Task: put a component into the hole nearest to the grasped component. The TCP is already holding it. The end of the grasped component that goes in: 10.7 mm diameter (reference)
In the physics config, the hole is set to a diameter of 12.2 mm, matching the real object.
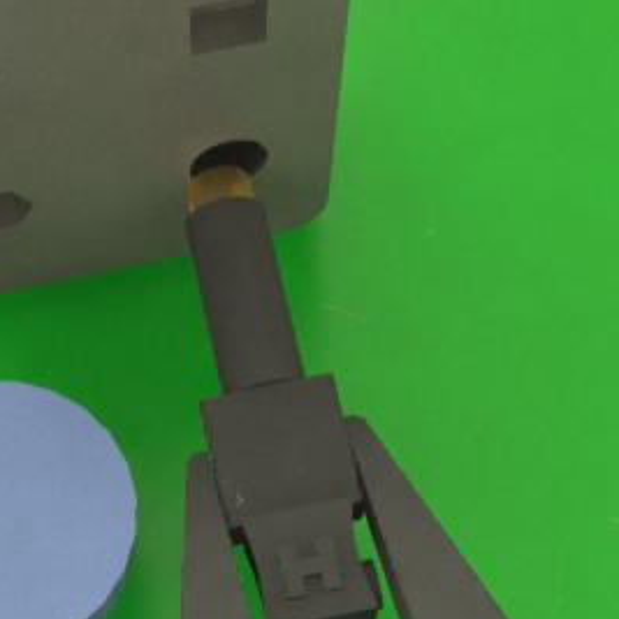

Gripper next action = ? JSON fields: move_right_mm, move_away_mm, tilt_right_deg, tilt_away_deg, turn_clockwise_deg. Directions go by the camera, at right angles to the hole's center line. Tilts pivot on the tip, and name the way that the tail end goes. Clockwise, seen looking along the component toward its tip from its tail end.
{"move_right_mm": 2.7, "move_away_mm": -4.2, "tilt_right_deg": 2, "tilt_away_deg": -1, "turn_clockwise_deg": 0}
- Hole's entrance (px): (228, 163)
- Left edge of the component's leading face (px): (187, 189)
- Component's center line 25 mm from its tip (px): (247, 315)
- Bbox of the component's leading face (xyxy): [187, 165, 246, 198]
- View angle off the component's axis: 61°
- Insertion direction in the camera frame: [-0.23, -0.91, 0.35]
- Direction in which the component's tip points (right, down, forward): [-0.20, -0.92, 0.33]
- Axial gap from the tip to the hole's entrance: 0.4 mm
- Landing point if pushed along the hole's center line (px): (216, 180)
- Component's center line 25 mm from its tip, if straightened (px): (252, 312)
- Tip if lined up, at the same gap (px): (229, 165)
